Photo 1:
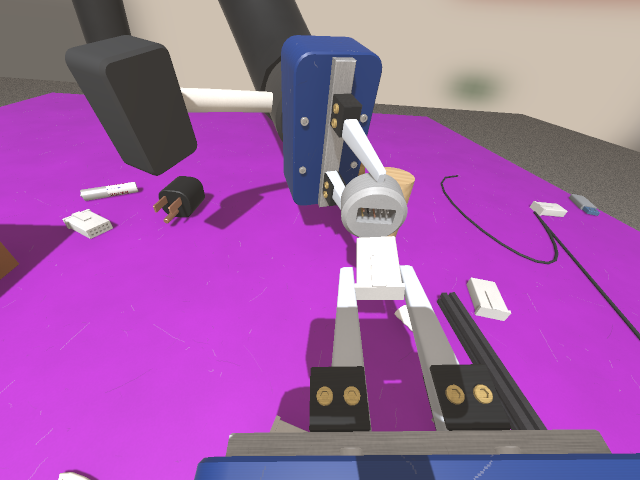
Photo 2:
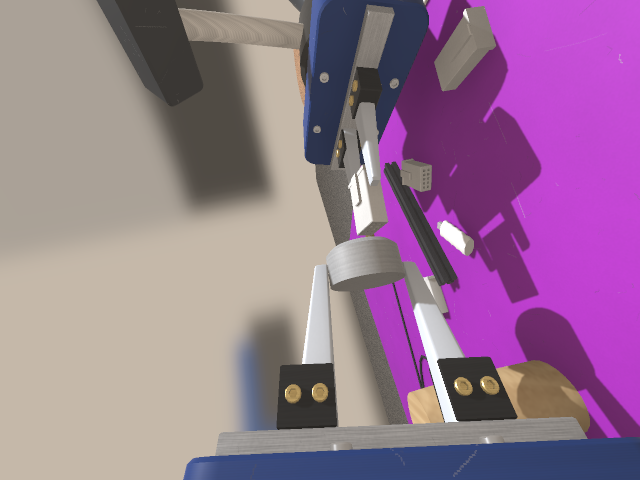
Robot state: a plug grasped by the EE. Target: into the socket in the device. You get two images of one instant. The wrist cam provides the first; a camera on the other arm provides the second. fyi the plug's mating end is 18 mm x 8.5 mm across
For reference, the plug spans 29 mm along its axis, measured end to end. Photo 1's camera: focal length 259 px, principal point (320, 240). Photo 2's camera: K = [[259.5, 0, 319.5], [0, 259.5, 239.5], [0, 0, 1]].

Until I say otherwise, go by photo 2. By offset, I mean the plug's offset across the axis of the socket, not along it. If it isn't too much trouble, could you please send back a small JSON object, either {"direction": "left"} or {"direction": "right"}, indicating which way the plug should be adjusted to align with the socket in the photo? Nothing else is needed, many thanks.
{"direction": "left"}
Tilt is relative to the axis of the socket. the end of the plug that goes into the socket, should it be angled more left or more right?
right
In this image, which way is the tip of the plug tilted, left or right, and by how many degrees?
Left, 3 degrees
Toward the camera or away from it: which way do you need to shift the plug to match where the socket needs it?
Toward
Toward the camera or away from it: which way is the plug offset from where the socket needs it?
Away
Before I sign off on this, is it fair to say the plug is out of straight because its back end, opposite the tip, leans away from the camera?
No
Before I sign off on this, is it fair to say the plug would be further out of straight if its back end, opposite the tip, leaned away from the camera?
No
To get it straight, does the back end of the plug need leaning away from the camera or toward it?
Away from the camera
